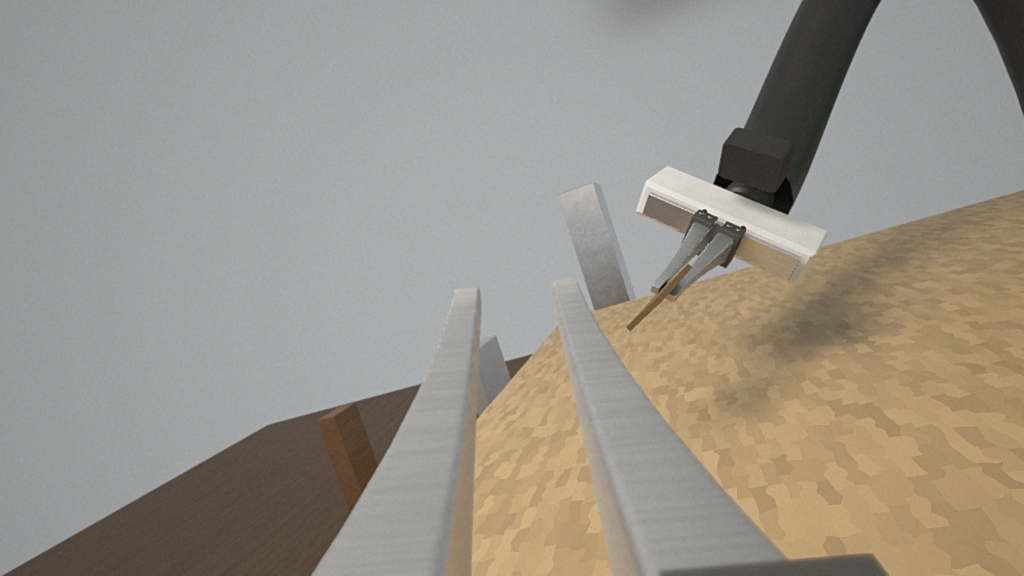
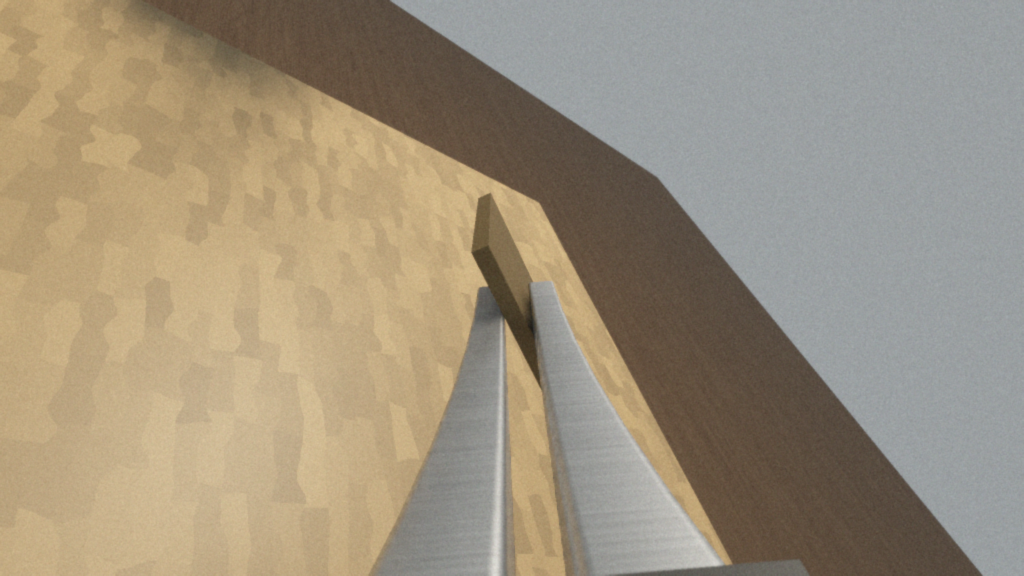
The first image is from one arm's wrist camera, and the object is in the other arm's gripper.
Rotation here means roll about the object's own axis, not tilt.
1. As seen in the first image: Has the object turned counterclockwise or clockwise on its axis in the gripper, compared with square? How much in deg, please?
Clockwise, 20°
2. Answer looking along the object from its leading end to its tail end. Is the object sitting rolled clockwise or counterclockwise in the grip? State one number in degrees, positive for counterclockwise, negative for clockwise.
-20
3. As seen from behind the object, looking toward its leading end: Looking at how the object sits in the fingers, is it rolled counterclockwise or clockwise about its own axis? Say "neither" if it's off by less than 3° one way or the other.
Counterclockwise
